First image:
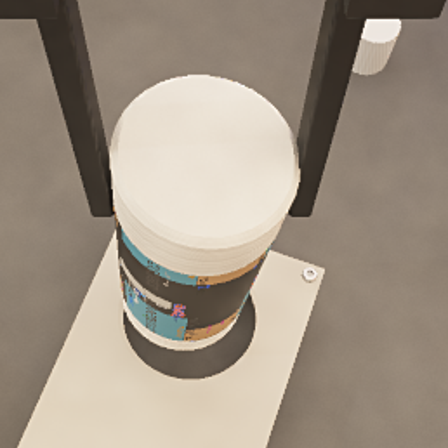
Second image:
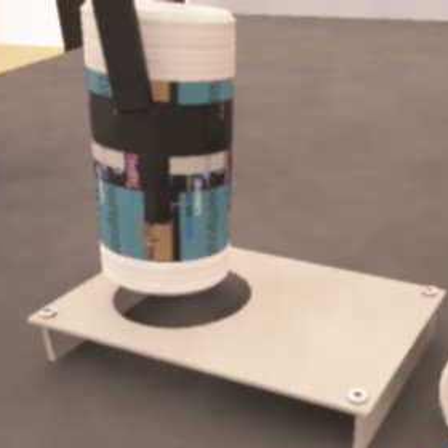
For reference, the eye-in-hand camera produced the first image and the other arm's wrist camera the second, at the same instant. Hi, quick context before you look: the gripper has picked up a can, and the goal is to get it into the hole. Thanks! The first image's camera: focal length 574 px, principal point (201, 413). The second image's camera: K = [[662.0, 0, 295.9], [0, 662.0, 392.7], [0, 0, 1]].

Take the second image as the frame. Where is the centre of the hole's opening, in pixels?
(182, 292)
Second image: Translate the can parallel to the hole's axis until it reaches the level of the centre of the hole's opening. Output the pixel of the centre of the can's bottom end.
(169, 295)
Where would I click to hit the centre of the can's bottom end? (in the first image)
(182, 293)
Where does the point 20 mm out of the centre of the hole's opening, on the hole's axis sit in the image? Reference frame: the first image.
(191, 293)
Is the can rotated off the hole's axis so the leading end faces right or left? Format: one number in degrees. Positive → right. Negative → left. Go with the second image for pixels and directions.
-5
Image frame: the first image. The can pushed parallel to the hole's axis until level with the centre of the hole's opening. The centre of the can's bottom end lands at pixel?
(181, 305)
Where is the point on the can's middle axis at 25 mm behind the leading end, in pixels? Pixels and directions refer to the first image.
(187, 266)
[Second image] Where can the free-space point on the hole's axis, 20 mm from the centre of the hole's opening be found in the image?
(177, 244)
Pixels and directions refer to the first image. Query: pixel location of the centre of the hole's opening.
(190, 315)
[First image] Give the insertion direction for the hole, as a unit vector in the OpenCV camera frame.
[-0.05, 0.26, 0.97]
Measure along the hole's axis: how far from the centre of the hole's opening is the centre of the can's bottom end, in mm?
10 mm
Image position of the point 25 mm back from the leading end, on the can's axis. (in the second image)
(165, 206)
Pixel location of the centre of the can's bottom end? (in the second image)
(166, 271)
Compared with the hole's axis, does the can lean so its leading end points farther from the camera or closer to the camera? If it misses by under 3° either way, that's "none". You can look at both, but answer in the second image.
none
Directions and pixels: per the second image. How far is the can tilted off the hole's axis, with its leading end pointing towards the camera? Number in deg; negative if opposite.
2
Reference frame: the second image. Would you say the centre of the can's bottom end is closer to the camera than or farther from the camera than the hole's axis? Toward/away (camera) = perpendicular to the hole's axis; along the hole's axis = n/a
Closer
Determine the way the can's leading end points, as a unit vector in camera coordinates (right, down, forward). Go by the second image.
[-0.08, 0.83, 0.54]
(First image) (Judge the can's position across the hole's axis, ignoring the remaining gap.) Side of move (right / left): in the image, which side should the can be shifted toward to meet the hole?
Right
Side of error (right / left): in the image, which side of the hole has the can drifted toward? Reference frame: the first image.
Left
